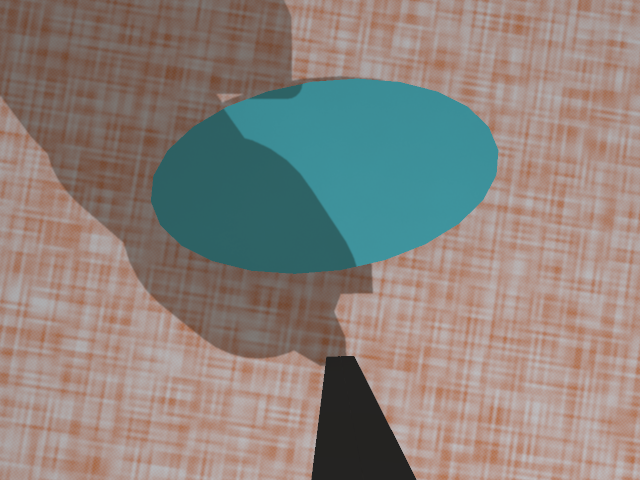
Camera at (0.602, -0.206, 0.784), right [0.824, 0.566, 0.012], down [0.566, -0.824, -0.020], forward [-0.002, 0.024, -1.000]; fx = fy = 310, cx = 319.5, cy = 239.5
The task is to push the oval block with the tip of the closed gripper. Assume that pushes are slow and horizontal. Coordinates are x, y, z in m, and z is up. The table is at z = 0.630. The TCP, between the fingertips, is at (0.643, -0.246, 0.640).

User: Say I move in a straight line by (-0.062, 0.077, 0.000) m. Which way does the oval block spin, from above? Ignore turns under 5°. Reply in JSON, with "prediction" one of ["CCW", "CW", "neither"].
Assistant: {"prediction": "neither"}

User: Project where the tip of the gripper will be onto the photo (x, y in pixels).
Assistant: (324, 155)

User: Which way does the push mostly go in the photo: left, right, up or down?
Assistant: up

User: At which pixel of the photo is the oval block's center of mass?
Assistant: (325, 181)

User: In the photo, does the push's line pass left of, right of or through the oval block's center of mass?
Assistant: Through it

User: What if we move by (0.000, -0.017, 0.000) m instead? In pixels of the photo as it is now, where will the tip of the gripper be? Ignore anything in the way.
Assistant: (318, 399)
